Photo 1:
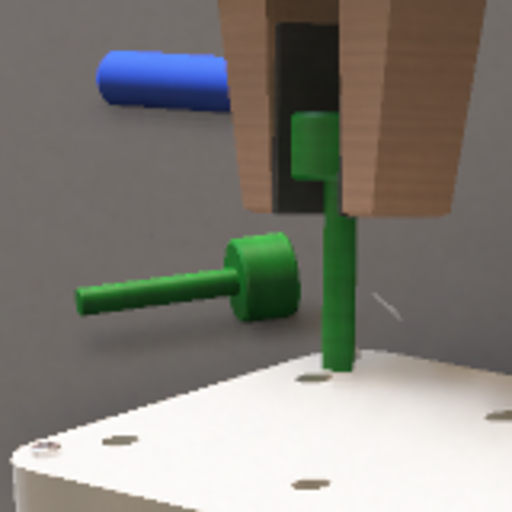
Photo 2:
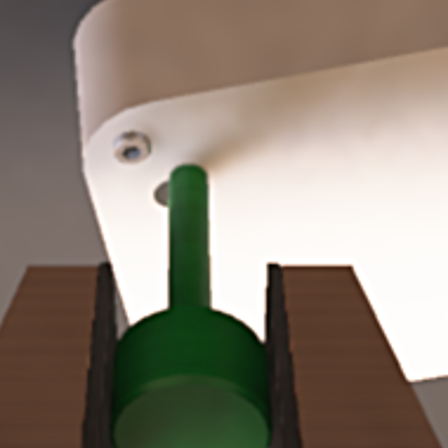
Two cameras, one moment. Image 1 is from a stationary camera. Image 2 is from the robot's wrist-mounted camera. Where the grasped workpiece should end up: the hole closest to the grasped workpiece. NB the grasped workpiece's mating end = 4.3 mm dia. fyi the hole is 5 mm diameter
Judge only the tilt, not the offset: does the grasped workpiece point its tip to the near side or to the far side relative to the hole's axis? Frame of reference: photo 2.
Far side

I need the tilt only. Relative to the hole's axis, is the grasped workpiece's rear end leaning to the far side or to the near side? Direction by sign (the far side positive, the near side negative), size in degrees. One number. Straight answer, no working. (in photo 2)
-12

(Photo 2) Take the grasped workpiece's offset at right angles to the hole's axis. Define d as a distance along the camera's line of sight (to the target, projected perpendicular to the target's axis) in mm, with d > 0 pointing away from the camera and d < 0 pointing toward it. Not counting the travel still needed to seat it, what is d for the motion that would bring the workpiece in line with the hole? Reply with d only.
2.7

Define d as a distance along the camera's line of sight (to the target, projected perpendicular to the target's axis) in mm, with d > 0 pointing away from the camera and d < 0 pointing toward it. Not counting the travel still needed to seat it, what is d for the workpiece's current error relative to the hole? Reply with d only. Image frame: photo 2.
-2.7
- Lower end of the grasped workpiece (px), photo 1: (337, 370)
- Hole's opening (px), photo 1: (314, 378)
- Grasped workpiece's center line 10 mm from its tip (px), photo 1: (339, 294)
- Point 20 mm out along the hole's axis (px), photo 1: (304, 229)
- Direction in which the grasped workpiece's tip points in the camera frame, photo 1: [-0.02, 1.00, 0.02]
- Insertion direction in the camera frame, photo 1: [0.05, 0.97, 0.23]
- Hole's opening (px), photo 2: (175, 193)
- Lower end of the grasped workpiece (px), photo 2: (188, 179)
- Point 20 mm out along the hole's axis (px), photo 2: (200, 353)
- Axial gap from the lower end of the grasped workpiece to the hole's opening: 0.6 mm
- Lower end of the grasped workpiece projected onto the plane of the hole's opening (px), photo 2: (187, 175)
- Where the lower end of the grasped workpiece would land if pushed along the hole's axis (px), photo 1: (337, 375)

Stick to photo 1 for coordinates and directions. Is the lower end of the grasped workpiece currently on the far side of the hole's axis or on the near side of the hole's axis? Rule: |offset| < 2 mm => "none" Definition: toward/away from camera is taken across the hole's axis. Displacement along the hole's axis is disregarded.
none
